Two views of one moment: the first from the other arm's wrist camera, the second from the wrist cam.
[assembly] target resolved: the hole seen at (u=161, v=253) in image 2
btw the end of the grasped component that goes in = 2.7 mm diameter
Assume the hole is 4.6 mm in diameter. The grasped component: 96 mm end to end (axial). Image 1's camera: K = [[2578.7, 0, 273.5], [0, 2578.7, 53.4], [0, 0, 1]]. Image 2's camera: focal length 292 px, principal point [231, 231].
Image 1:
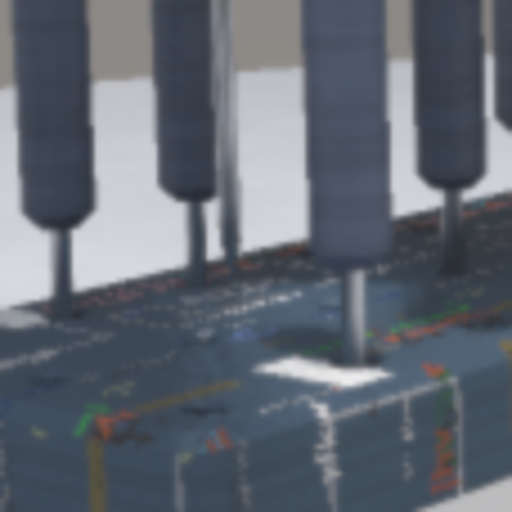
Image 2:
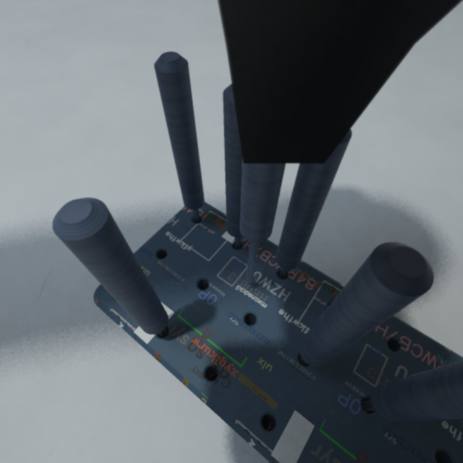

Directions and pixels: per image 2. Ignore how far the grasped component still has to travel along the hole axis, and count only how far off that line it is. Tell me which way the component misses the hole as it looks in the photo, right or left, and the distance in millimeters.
Right, 32.6 millimeters
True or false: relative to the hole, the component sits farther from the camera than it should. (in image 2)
False
